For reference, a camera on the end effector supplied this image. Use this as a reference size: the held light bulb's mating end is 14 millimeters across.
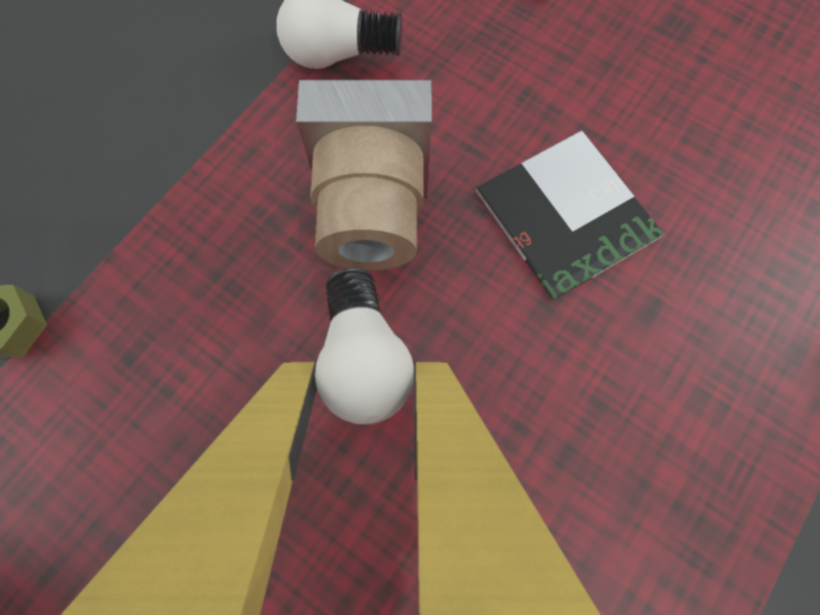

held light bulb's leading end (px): [349, 281]
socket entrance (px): [366, 251]
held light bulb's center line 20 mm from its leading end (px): [359, 342]
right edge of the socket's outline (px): [393, 252]
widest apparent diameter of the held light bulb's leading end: 48 px
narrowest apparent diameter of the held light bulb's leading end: 29 px
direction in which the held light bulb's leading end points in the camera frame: [-0.19, -0.81, 0.55]
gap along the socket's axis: 7 mm
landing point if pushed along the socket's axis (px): [350, 259]
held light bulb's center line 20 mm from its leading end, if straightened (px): [347, 351]
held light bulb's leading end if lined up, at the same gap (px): [365, 274]
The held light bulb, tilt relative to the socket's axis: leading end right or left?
left
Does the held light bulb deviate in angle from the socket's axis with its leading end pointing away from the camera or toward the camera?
away
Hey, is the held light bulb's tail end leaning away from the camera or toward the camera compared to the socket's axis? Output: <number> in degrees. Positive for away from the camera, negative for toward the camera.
-17
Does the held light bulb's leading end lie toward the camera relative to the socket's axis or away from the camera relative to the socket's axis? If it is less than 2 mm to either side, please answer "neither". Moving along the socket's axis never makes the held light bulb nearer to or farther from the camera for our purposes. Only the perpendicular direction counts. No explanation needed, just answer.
away
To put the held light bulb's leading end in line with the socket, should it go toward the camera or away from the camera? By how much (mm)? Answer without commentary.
6 mm toward
